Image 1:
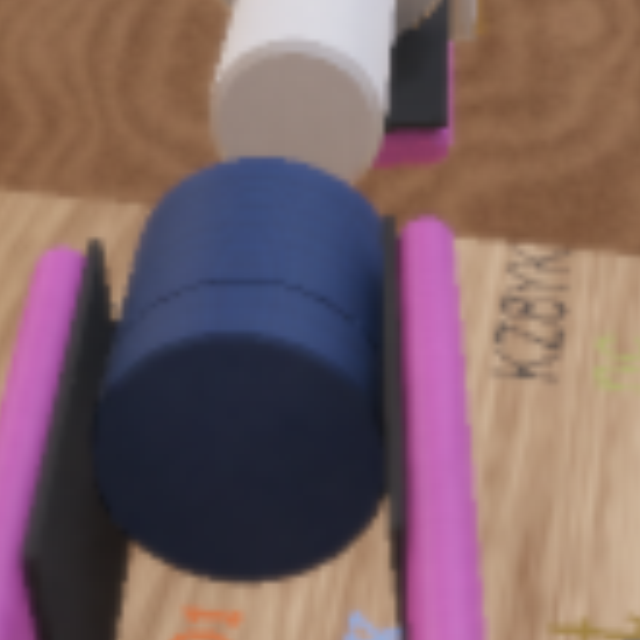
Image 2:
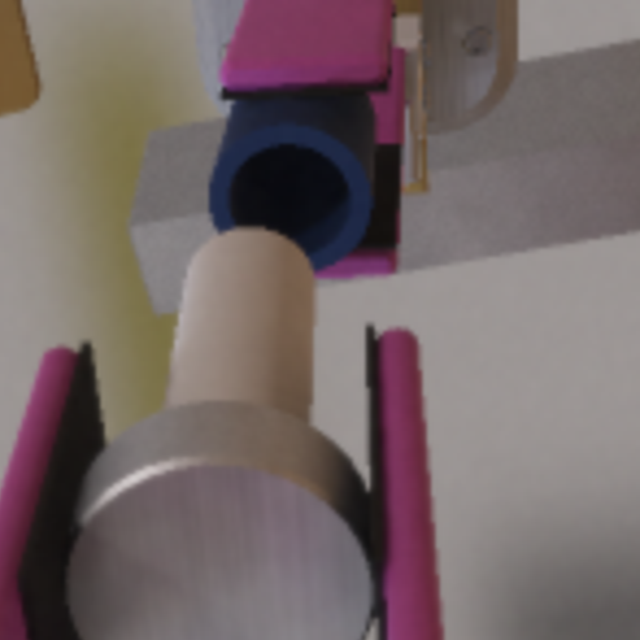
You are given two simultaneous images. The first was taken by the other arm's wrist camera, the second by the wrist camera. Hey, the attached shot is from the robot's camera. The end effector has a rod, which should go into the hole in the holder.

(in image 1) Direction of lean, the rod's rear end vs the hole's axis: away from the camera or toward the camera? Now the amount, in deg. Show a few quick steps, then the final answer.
Leading end at [295, 125]
20 mm back along its center line: [311, 33]
If it were straight, that would be at [309, 23]
The difference has a component of 9.6 px away from the camera
At about 10.81 px/mm, that's 9.6 / 10.81 = 0.9 mm
Its rear end leans asin(0.9 / 20) = 3° that way, so its leading end points toward the camera
=> Away, 3°
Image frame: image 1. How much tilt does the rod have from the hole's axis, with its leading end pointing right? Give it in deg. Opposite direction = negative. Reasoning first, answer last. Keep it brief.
Leading end at [295, 125]
20 mm back along its center line: [311, 33]
If it were straight, that would be at [309, 23]
The difference has a component of 3.0 px right
At about 11.76 px/mm, that's 3.0 / 11.76 = 0.3 mm
Its rear end leans asin(0.3 / 20) = 1° that way, so its leading end points left
=> -1
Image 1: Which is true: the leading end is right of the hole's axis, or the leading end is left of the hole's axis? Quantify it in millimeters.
Right, 0.5 mm
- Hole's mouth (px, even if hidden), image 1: [266, 275]
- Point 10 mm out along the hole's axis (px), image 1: [276, 210]
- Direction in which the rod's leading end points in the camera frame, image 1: [-0.03, 0.42, -0.90]
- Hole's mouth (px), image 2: [289, 201]
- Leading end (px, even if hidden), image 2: [251, 283]
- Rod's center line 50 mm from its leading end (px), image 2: [222, 558]
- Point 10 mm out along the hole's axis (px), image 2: [283, 238]
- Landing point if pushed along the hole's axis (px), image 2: [265, 212]
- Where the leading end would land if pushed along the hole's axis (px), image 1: [279, 238]
